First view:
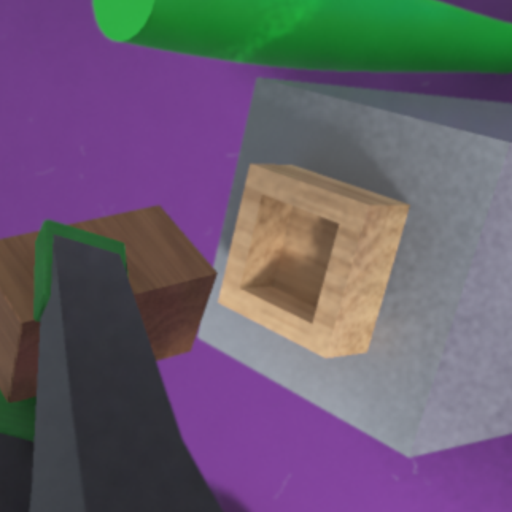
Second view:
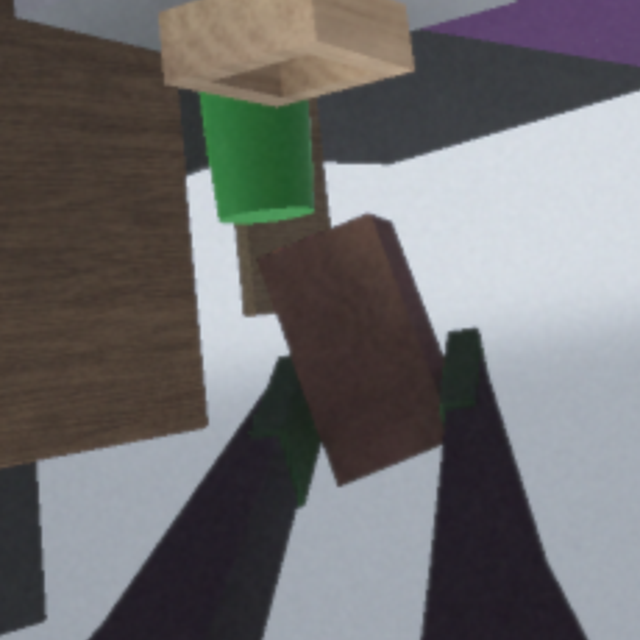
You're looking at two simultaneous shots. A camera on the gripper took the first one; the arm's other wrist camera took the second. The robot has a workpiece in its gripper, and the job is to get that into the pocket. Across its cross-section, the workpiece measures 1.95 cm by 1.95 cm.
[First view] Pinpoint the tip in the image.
(176, 278)
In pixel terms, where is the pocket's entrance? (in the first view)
(286, 257)
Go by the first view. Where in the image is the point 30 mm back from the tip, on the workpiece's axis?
(30, 314)
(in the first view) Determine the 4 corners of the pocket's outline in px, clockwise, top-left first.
(262, 194), (339, 223), (312, 324), (239, 288)
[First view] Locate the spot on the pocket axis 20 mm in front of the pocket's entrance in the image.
(213, 261)
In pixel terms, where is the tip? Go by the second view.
(327, 238)
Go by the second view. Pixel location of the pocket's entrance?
(294, 77)
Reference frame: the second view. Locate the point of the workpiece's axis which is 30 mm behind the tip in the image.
(390, 409)
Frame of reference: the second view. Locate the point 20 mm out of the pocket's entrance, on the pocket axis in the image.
(307, 190)
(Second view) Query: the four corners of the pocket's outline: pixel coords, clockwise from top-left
(209, 81), (308, 53), (375, 72), (282, 97)
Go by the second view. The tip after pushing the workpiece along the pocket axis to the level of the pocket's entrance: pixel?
(308, 73)
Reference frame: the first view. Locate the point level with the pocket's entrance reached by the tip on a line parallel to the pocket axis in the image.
(283, 272)
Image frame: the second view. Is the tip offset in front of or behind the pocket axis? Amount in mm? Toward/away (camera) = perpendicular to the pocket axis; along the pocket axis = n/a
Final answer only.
in front, 1.7 mm
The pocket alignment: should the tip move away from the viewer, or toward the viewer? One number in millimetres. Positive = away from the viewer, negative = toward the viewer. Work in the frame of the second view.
+1.7
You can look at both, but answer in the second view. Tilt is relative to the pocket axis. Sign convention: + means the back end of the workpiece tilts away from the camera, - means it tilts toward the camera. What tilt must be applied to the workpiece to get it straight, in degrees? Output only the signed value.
+2
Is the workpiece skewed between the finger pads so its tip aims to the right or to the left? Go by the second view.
left
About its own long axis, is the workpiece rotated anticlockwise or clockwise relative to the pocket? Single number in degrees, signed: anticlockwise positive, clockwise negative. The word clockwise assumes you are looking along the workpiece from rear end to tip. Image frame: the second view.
-20
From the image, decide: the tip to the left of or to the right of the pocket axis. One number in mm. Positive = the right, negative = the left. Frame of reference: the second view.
+2.4
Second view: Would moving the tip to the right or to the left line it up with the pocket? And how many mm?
left, 2.4 mm
